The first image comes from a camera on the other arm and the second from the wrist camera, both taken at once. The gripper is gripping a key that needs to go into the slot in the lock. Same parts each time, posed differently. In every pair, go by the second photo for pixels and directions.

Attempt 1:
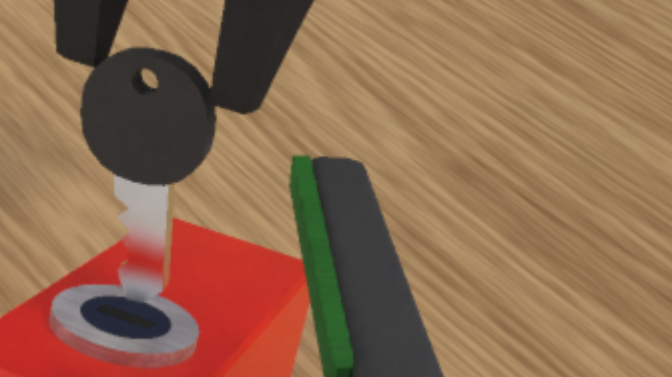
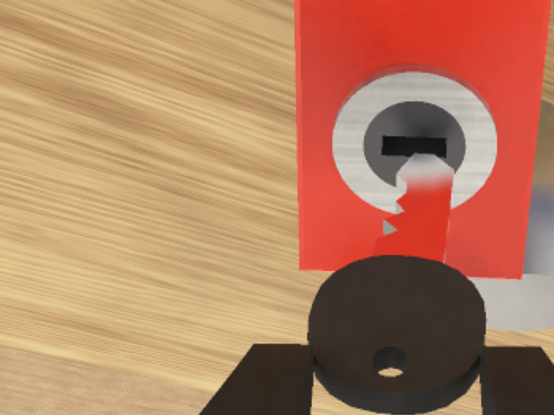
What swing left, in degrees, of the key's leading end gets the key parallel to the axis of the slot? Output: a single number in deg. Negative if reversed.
5

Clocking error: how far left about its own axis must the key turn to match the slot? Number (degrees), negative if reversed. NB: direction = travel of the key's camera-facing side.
-1

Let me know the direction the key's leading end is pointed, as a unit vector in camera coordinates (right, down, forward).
[0.13, -0.57, 0.81]

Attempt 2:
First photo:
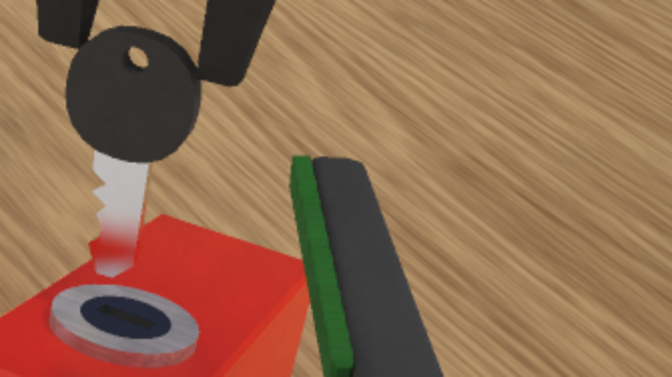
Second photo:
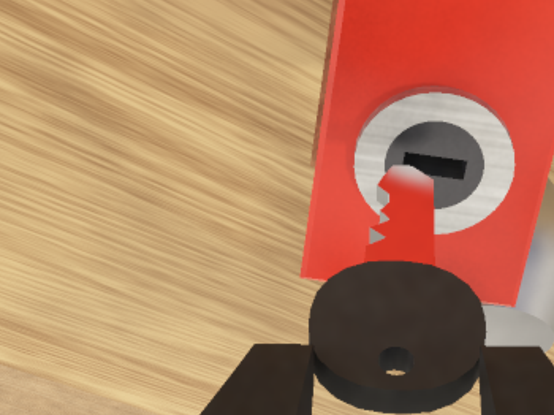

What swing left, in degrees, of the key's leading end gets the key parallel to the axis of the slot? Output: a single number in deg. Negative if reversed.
1

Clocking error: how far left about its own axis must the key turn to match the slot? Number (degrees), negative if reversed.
-7

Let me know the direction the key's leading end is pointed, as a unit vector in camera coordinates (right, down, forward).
[0.03, -0.52, 0.85]

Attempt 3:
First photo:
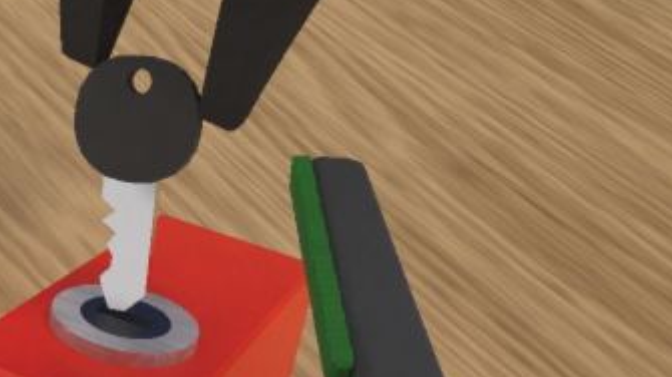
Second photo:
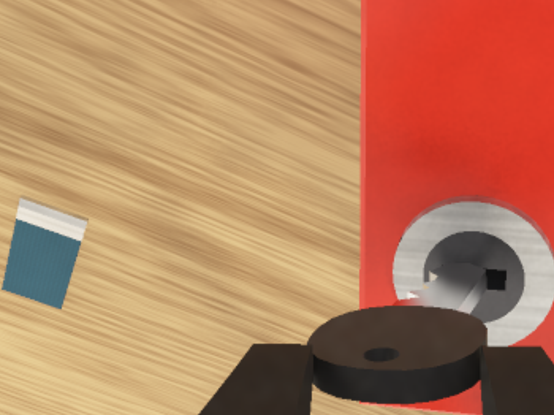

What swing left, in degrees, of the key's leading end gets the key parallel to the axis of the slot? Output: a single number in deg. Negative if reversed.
10

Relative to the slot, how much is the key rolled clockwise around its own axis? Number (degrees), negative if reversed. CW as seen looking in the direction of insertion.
-6

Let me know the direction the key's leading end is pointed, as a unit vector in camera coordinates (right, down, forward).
[0.31, -0.11, 0.94]

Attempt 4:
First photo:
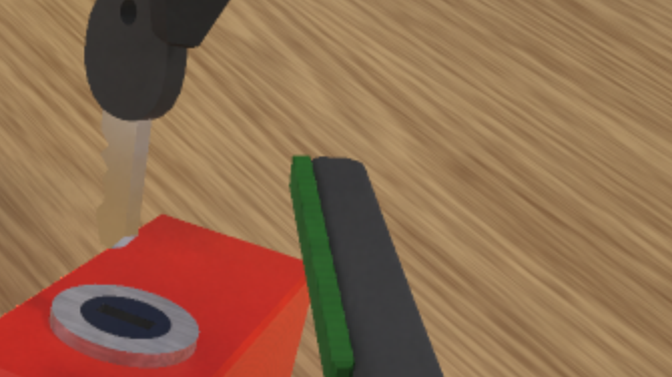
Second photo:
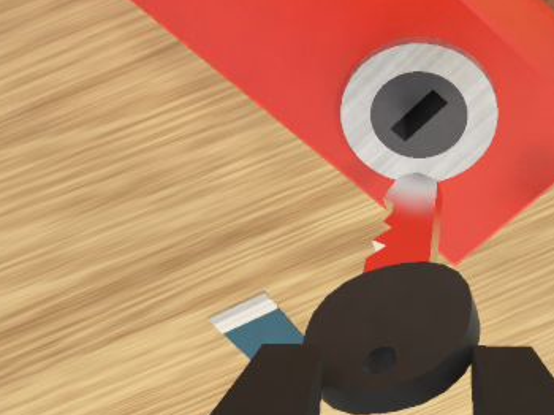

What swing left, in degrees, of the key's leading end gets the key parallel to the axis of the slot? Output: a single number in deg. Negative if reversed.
3

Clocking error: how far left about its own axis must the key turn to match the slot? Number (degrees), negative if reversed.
29

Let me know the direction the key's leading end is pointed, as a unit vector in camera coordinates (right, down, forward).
[0.10, -0.48, 0.87]

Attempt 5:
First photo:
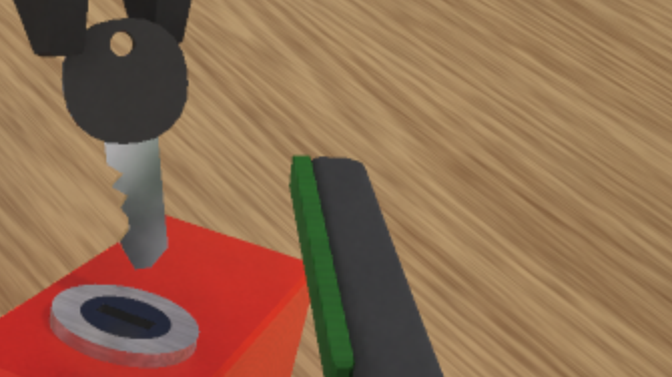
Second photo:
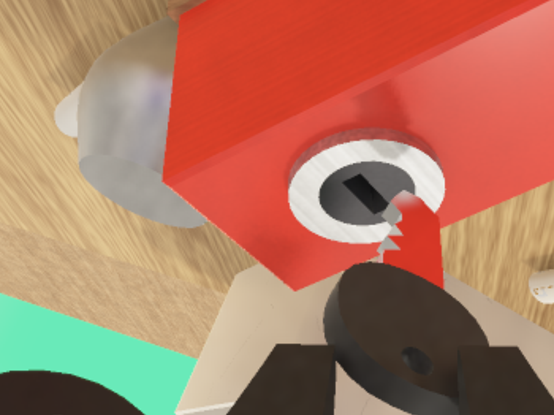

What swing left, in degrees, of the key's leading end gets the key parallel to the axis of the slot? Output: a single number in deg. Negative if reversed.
4

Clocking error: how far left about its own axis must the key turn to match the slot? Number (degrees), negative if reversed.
-31

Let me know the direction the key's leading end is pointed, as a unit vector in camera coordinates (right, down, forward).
[0.01, -0.40, 0.91]
